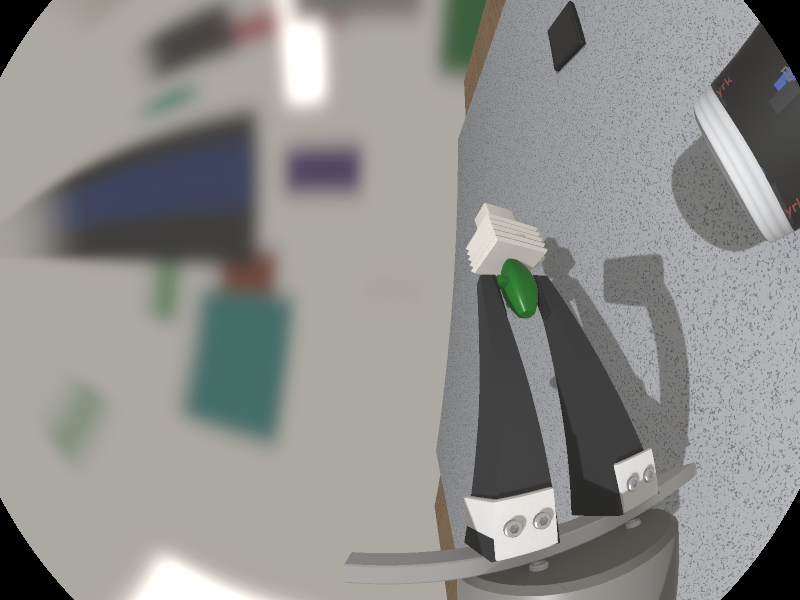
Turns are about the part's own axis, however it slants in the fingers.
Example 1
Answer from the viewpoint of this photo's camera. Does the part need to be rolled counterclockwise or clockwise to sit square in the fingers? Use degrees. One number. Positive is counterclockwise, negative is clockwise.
13
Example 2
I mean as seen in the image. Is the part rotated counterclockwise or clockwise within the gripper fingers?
Clockwise
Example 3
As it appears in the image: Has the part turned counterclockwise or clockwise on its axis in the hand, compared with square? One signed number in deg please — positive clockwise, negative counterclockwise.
13
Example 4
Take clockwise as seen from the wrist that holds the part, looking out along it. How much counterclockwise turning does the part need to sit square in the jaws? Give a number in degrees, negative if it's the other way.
13
